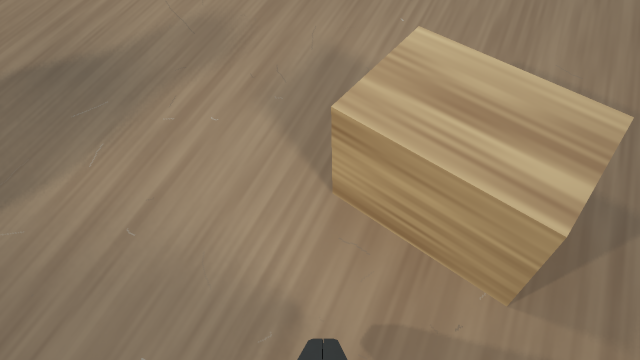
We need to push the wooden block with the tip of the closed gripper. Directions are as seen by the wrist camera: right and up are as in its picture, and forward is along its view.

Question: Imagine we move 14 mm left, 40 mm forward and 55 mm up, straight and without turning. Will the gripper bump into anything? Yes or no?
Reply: No

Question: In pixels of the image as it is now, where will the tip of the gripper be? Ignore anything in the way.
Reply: [282, 146]
